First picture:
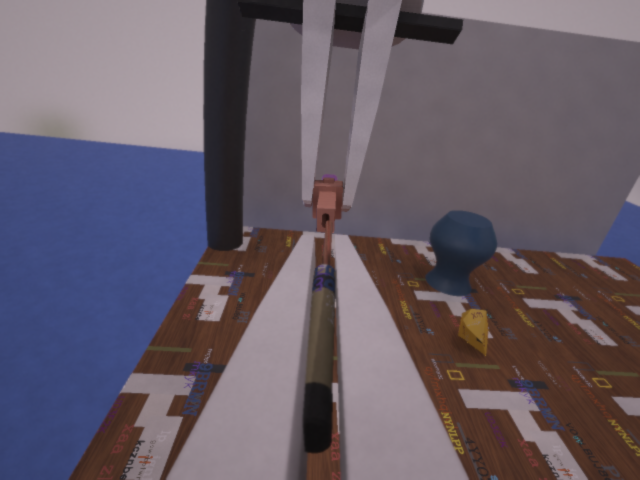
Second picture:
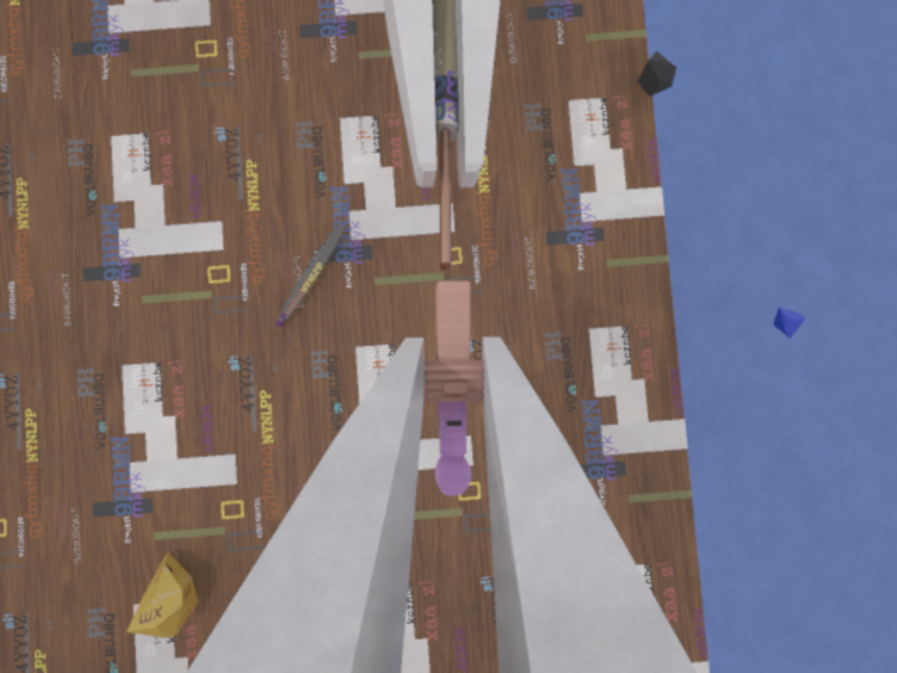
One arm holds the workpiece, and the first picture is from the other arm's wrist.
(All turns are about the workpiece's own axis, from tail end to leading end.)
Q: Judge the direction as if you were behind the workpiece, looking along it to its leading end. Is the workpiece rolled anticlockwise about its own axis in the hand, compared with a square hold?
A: No

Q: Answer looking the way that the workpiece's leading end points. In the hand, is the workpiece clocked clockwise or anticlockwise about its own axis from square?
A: Clockwise
